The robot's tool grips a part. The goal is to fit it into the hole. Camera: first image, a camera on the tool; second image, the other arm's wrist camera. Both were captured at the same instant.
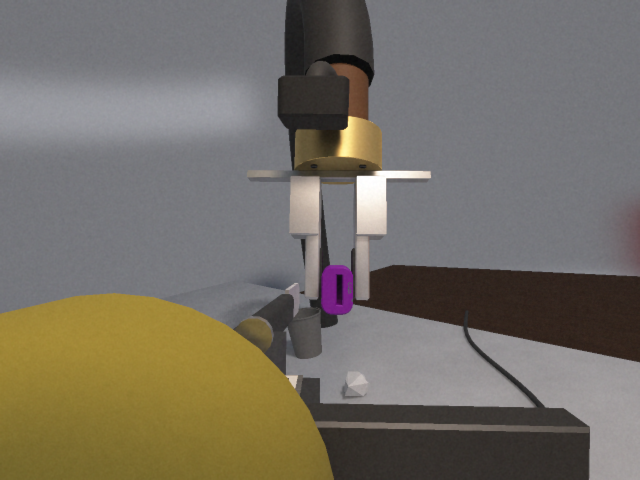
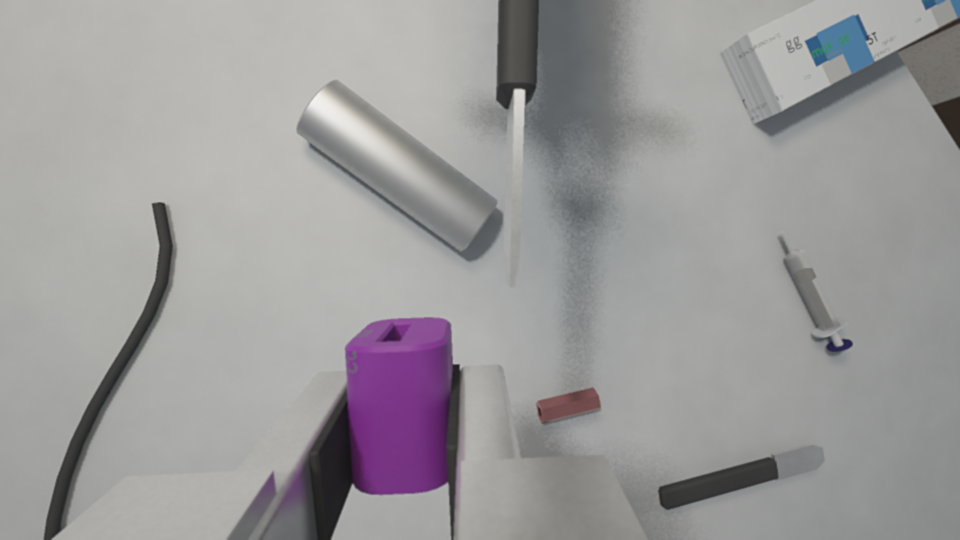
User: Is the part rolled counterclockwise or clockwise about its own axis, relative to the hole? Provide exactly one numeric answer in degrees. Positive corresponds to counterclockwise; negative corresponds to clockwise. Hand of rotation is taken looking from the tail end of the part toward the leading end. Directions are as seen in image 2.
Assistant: 0
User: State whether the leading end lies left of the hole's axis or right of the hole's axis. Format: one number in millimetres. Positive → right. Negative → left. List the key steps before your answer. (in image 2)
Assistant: Leading end at (510, 285), hole at (396, 330)
Gap along the axis ≈ 8.8 mm
Pushed straight in, it lands at (511, 323)
Its miss has a component of 115.5 px right
Scale that way ≈ 4.45 px/mm
Offset = 115.5 / 4.45 = 26.0 mm
Answer: +26.0
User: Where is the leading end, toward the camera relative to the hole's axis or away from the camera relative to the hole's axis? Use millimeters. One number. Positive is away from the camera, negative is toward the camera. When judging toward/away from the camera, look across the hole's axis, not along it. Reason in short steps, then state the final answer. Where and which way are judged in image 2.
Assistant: Leading end at (510, 285), hole at (396, 330)
Gap along the axis ≈ 8.8 mm
Pushed straight in, it lands at (511, 323)
Its miss has a component of 1.5 px away from the camera
Scale that way ≈ 0.89 px/mm
Offset = 1.5 / 0.89 = 1.7 mm
Answer: +1.7
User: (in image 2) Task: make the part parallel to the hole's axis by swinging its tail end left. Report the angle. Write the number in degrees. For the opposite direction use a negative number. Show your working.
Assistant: Leading end at (510, 285)
50 mm back along its center line: (516, 59)
If it were straight, that would be at (503, 58)
The difference has a component of 12.9 px right
At about 4.53 px/mm, that's 12.9 / 4.53 = 2.8 mm
Its tail end leans asin(2.8 / 50) = 3° that way, so its leading end points left
Answer: +3
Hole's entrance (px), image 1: (339, 290)
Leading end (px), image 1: (298, 295)
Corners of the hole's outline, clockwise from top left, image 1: (336, 275), (342, 275), (342, 305), (336, 305)
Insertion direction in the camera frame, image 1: [0.04, 0.02, 1.00]
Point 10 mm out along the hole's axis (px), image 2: (394, 285)
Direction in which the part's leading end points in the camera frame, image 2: [-0.02, 1.00, 0.06]
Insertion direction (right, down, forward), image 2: [0.03, 1.00, 0.08]
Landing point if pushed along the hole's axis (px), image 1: (300, 293)
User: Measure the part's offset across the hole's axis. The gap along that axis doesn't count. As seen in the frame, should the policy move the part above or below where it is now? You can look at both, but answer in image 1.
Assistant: Above
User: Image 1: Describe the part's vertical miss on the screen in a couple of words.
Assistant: Too far down
